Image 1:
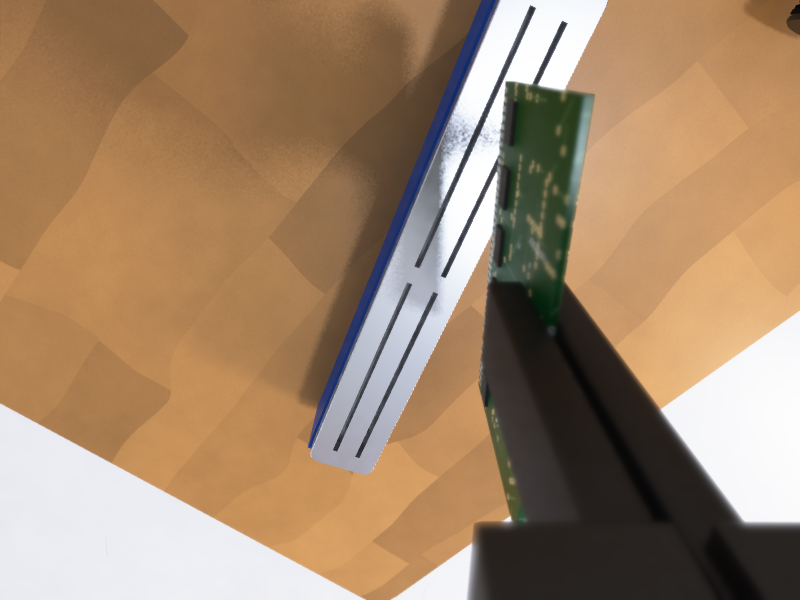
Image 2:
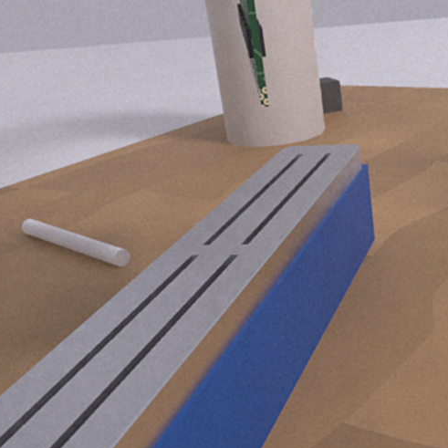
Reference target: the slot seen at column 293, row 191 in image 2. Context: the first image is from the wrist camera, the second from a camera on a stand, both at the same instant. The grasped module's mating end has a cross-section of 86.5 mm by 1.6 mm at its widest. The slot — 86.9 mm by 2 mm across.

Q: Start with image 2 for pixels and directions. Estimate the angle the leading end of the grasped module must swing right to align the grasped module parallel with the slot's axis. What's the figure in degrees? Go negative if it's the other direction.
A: 0
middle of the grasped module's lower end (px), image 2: (256, 76)
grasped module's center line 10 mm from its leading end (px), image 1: (499, 268)
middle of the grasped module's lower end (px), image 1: (492, 254)
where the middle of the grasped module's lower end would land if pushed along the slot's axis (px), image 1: (473, 214)
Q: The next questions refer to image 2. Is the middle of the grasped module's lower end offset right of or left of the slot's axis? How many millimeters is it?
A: 5.9 mm left
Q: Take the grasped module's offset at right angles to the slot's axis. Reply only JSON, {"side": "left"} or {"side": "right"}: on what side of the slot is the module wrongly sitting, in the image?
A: {"side": "left"}
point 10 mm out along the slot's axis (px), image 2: (289, 159)
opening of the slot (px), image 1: (497, 163)
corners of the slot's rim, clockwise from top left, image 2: (325, 154), (330, 154), (250, 242), (242, 242)
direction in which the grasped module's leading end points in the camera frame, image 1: [0.00, -0.44, 0.90]
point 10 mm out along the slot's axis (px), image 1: (503, 170)
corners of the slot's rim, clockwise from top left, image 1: (559, 26), (565, 29), (447, 274), (442, 272)
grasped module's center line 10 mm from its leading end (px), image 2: (250, 38)
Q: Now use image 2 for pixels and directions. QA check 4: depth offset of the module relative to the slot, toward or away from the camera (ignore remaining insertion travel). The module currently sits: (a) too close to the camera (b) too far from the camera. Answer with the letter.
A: a
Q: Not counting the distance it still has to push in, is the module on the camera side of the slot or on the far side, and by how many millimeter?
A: On the camera side, 17.3 mm.
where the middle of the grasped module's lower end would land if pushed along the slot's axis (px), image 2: (275, 211)
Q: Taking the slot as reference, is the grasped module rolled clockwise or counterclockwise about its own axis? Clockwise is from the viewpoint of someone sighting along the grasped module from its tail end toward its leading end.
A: counterclockwise
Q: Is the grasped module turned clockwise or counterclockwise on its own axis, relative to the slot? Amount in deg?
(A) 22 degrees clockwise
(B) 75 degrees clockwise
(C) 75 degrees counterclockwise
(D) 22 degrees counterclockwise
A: D
